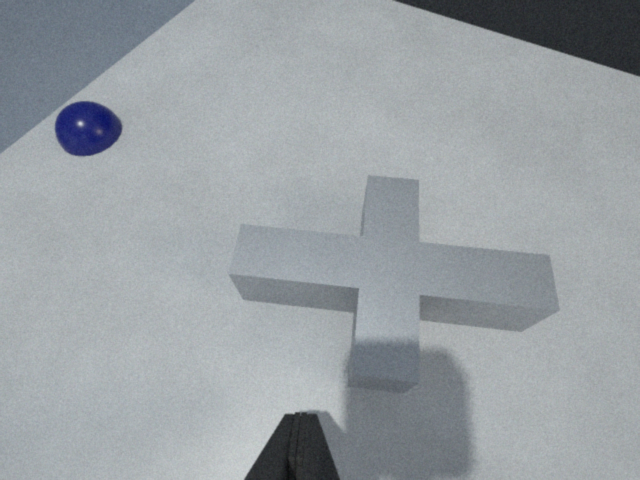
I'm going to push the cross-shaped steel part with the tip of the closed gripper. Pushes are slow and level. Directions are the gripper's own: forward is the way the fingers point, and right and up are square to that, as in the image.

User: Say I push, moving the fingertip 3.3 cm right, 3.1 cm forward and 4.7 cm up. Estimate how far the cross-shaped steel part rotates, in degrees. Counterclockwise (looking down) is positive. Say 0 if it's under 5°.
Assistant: 15
